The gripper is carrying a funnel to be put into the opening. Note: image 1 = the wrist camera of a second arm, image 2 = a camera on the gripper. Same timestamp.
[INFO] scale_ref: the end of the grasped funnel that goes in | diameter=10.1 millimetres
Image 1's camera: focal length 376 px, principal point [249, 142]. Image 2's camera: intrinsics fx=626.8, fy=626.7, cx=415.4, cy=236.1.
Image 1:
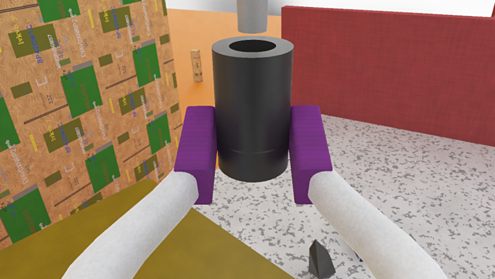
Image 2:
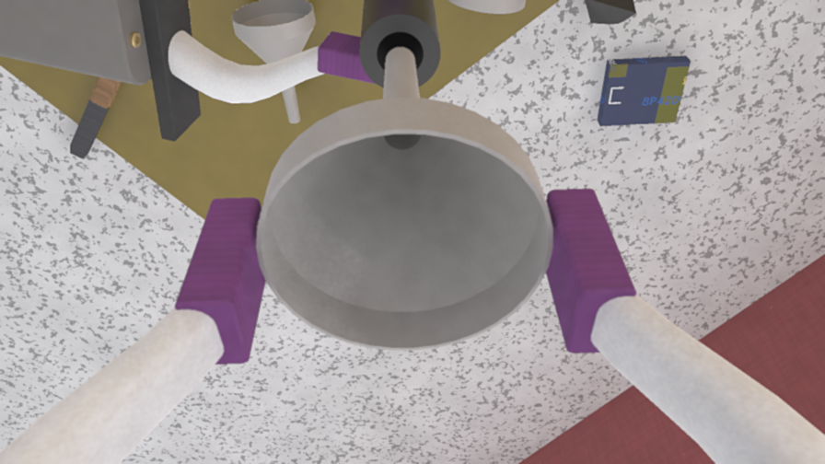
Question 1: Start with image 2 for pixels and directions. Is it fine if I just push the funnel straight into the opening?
Yes. It's lined up and straight, so push it straight in.

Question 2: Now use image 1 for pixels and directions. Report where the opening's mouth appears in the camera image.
[252, 45]

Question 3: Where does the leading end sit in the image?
[252, 30]

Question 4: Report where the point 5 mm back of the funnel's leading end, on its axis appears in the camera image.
[252, 11]

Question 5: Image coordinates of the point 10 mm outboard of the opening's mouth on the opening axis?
[252, 7]

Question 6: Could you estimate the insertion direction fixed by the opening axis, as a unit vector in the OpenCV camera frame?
[0.01, 0.87, 0.49]

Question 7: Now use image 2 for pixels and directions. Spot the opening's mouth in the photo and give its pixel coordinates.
[400, 54]

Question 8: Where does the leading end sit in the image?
[400, 61]

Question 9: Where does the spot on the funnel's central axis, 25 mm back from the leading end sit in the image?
[401, 106]

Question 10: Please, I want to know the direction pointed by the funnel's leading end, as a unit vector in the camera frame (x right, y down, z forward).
[-0.03, -0.65, 0.76]

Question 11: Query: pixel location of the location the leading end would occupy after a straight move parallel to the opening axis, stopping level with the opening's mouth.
[400, 54]

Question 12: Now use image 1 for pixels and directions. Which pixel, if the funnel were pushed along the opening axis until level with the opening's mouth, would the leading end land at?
[252, 45]

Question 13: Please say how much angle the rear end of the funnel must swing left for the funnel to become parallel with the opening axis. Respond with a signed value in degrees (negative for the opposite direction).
0.0

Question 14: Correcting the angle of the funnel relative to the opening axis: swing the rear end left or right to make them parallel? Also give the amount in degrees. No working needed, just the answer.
0.0°
